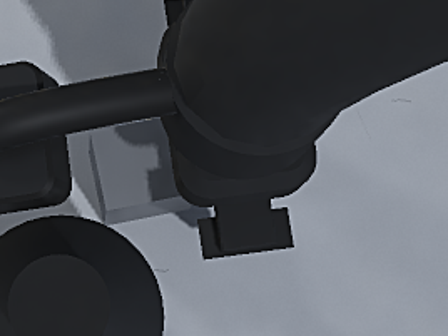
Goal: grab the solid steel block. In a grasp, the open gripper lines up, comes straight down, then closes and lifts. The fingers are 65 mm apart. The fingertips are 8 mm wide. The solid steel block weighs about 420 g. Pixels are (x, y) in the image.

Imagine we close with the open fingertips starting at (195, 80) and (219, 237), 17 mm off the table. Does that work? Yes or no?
No
